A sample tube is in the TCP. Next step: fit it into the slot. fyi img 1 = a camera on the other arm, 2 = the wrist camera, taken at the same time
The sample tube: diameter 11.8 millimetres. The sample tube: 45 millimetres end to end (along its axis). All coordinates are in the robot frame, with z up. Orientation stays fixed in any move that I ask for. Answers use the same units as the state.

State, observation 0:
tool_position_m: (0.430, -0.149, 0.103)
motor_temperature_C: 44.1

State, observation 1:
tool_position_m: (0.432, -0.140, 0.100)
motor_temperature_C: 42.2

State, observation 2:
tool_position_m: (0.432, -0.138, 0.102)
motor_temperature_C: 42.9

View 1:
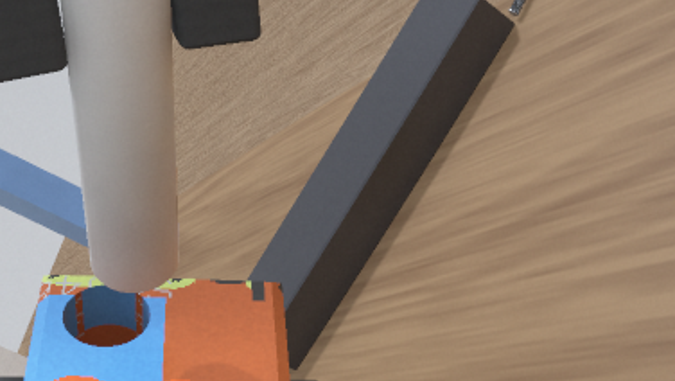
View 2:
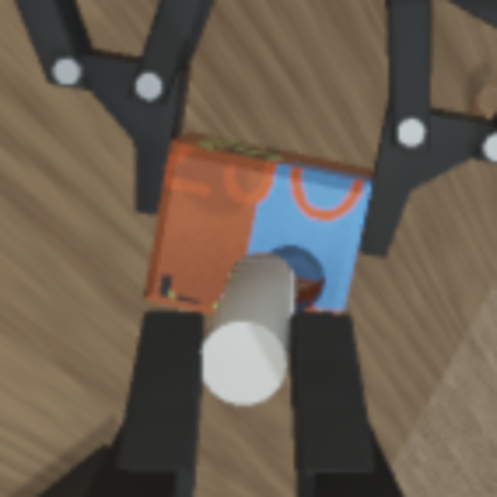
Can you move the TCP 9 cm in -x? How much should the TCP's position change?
(-0.090, 0.000, 0.000)
